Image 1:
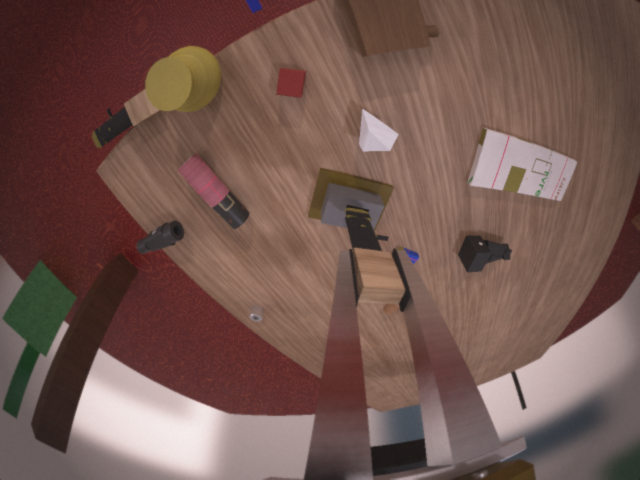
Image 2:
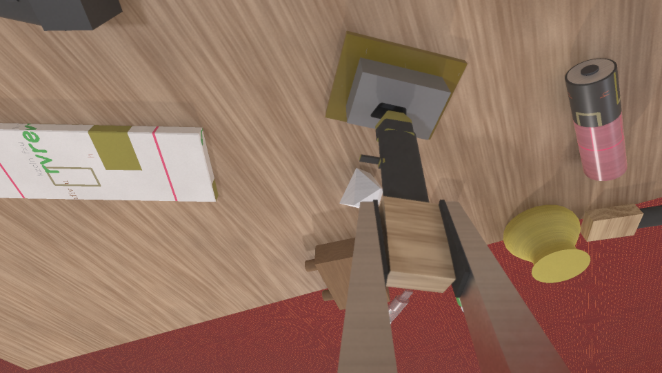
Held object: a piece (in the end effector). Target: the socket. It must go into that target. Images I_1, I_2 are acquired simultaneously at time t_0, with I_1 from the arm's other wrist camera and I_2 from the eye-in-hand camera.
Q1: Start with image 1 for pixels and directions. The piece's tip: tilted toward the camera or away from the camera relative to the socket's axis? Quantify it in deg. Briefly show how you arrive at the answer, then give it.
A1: If it were straight, the piece would be seen about 34° from end-on
It's seen about 28° from end-on
Its rear end leans 34 - 28 = 6° toward the camera, so its tip points away from the camera
=> Away, 6°
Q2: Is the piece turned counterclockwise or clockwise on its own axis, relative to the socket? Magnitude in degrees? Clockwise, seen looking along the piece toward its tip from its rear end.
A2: Counterclockwise, 3°
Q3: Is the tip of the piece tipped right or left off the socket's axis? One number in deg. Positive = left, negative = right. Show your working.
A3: Tip at (354, 211)
50 mm back along its center line: (367, 249)
If it were straight, that would be at (363, 257)
The difference has a component of 5.3 px right
At about 1.65 px/mm, that's 5.3 / 1.65 = 3.2 mm
Its rear end leans asin(3.2 / 50) = 4° that way, so its tip points left
=> 4
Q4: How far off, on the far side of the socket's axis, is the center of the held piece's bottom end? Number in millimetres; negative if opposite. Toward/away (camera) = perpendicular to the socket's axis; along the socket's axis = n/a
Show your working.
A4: Image 1: tip at (354, 211), socket at (356, 211)
Image 2: tip at (394, 116), socket at (390, 112)
Let g be the gap along the axis, d the offset away from image 1's camera, and s the offset to the right in image 1
s ≈ -1.5 mm
In image 1 it looks -0.4 mm out along the axis: 0.57 g + 0.82 d + 0.01 s = -0.4
In image 2 it looks 2.1 mm out along the axis: 0.5 g - 0.86 d - 0.06 s = 2.1
Solving: g = 1.5 mm, d = -1.5 mm
=> -1.5
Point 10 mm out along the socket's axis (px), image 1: (358, 219)
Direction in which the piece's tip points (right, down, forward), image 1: [-0.03, -0.54, 0.84]
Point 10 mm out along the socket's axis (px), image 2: (393, 123)
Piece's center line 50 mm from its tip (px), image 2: (405, 192)
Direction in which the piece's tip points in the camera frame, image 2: [0.03, -0.74, 0.67]
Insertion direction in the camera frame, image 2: [0.00, -0.65, 0.76]
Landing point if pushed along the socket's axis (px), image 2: (394, 114)
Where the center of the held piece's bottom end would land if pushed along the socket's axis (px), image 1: (354, 210)
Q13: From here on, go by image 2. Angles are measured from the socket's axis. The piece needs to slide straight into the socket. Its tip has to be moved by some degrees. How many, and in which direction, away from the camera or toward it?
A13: 6 degrees, away from the camera.
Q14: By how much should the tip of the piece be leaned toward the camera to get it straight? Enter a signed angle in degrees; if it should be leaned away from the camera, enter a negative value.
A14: -6°
